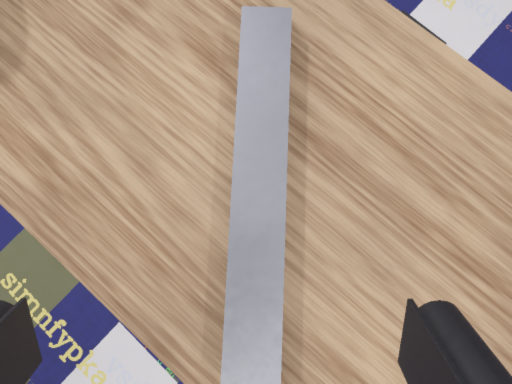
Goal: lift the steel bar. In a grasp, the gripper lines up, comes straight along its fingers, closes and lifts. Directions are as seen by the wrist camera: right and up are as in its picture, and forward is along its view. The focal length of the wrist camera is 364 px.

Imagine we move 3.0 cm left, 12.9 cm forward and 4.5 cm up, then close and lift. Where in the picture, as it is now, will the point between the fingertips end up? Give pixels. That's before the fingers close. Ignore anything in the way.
(192, 183)

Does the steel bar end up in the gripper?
No.
